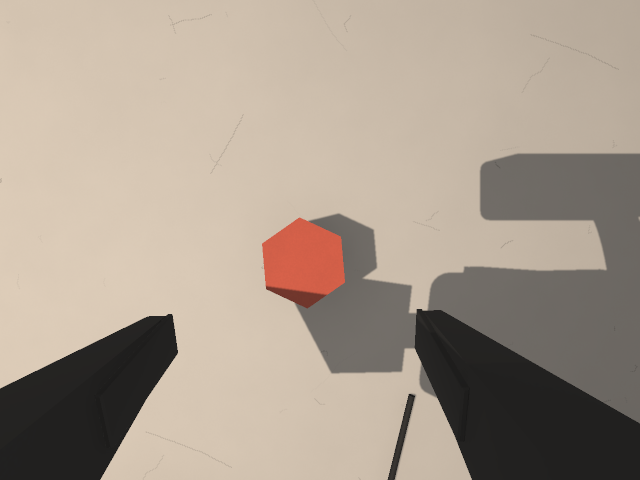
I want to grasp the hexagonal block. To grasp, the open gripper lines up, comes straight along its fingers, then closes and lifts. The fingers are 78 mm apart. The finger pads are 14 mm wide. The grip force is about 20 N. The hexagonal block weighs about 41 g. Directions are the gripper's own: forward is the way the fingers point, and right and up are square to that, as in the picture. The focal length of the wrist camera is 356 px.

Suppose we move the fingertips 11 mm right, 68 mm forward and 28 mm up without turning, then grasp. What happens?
A finger catches its edge, and pushes it aside.

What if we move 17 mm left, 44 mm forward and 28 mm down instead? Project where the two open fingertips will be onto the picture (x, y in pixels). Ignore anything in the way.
(185, 338) and (352, 335)

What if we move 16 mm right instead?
(223, 332) and (463, 327)

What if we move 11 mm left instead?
(143, 334) and (381, 329)

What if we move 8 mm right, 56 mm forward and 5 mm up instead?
(237, 263) and (401, 260)

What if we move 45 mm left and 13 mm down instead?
(49, 371) and (279, 366)

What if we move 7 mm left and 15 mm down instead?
(160, 373) and (390, 369)

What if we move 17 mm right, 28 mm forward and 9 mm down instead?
(246, 317) and (438, 313)

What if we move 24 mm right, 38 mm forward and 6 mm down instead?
(266, 300) and (447, 296)
